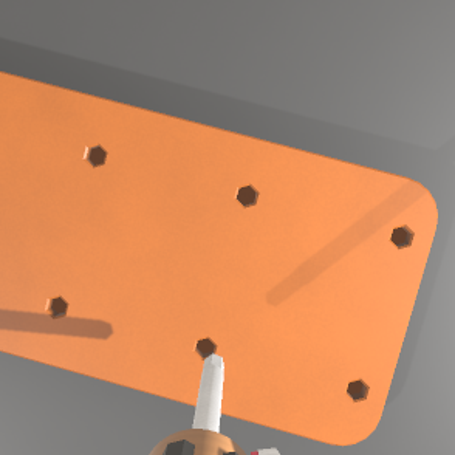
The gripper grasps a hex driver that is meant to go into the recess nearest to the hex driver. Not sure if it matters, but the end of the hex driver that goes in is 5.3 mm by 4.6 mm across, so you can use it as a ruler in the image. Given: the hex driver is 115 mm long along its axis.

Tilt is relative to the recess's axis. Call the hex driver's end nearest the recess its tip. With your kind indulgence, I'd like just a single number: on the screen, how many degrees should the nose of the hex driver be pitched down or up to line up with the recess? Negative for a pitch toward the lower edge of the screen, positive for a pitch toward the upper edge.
-4°
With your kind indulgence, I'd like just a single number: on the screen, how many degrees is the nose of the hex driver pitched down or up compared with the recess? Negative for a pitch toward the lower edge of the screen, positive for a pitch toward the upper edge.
+4°
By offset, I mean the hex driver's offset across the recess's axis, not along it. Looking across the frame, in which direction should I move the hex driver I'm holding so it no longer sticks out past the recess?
To the left.
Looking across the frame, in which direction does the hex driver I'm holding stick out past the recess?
To the right.
